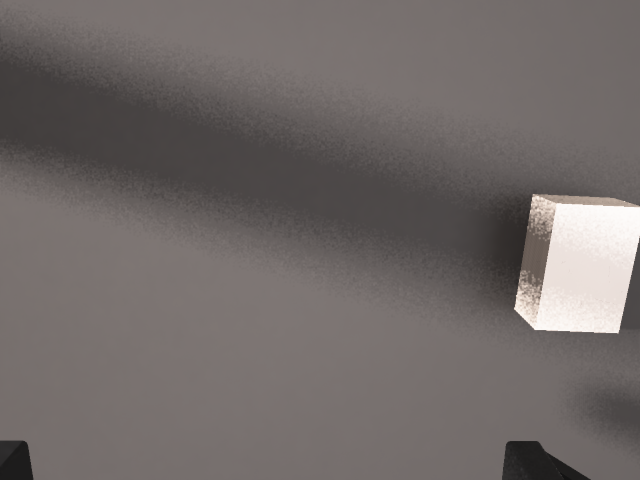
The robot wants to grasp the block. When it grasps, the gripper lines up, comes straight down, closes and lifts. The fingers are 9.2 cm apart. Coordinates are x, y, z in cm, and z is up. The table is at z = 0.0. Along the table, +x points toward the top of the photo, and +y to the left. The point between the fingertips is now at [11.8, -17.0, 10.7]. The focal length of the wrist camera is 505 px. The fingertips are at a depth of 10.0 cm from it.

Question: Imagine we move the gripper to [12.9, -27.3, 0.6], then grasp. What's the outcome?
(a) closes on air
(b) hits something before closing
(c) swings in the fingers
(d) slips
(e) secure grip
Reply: e

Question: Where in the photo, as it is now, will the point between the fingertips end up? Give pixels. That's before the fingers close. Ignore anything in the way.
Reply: [556, 268]

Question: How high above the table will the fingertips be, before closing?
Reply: 0.6 cm

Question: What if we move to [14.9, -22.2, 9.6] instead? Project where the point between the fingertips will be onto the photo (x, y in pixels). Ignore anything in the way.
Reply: [525, 310]

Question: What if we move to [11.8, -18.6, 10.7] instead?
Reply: [350, 478]

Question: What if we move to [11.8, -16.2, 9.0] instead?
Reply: [237, 428]
